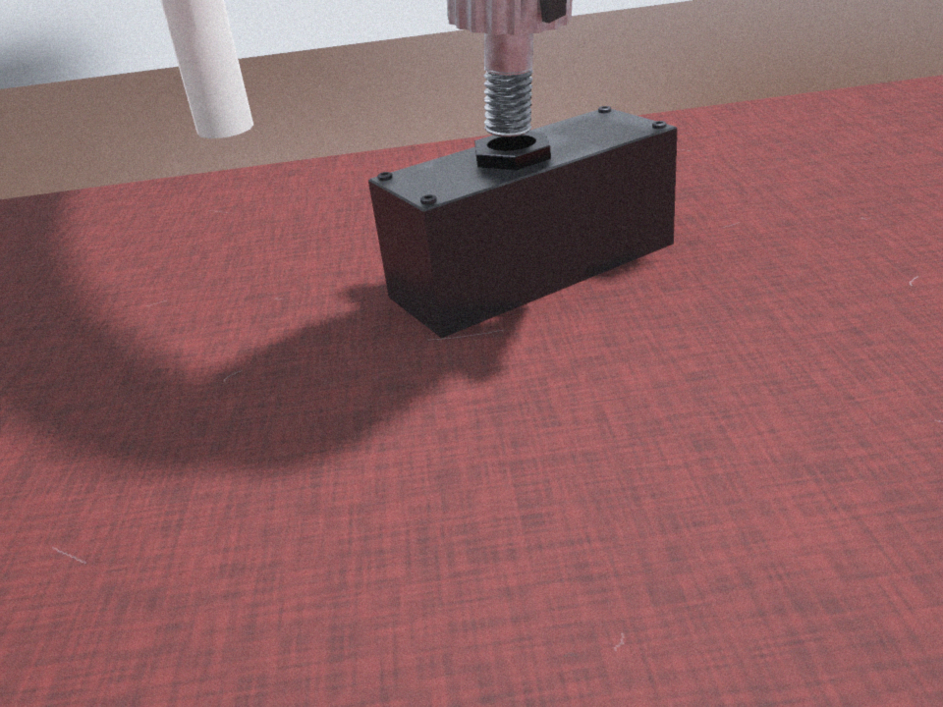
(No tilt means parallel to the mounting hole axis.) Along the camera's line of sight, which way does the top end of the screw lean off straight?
Toward the camera
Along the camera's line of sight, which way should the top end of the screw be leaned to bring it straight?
Away from the camera
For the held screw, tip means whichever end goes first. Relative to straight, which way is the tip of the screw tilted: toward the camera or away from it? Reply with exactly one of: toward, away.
away
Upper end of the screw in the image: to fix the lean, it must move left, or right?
left
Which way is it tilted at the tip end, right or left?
left
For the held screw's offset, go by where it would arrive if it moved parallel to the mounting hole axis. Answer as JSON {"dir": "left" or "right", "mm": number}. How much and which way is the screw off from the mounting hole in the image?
{"dir": "left", "mm": 1.1}
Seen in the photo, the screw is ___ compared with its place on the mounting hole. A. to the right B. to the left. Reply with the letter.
B
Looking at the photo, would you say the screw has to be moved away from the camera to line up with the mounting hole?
No
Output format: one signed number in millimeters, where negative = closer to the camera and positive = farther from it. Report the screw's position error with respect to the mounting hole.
3.3
